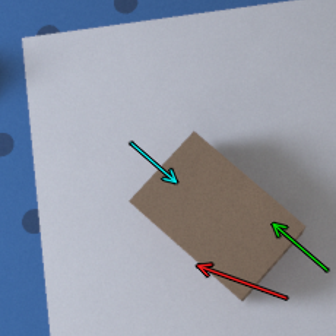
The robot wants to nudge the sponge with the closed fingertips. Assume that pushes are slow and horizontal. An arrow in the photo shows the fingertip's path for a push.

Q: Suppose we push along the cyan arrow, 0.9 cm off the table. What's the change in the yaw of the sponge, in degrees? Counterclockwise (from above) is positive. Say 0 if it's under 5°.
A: 0
